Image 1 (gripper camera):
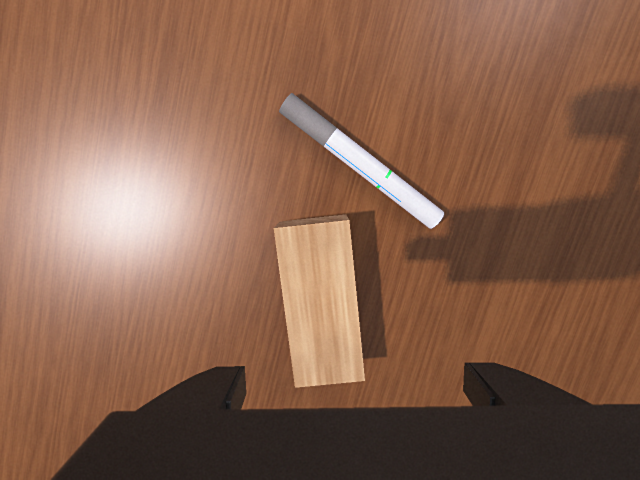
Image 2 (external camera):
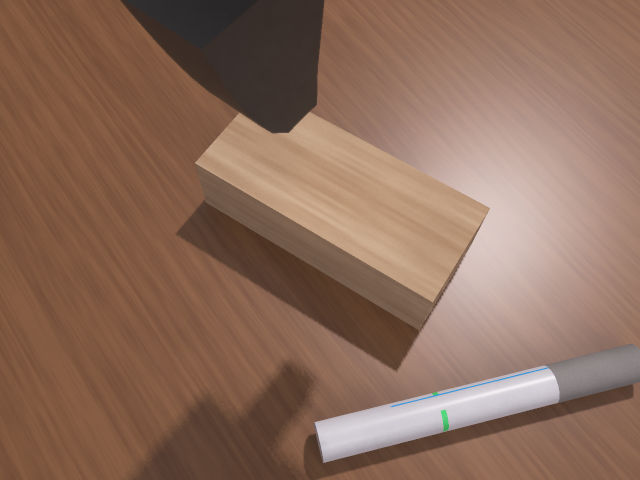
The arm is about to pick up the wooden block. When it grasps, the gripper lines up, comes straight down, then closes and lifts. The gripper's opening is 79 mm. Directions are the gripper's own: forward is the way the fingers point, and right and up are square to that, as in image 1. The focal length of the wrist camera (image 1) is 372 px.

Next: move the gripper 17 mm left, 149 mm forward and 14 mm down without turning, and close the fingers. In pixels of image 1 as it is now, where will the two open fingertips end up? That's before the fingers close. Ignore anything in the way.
[264, 290] and [367, 288]

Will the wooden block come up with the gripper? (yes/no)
yes

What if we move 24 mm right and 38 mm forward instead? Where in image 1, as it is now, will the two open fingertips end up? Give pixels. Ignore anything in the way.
[314, 334] and [485, 332]

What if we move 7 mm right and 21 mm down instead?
[268, 430] and [479, 427]

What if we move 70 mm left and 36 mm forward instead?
[110, 339] and [281, 336]

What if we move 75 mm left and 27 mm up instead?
[31, 312] and [254, 308]
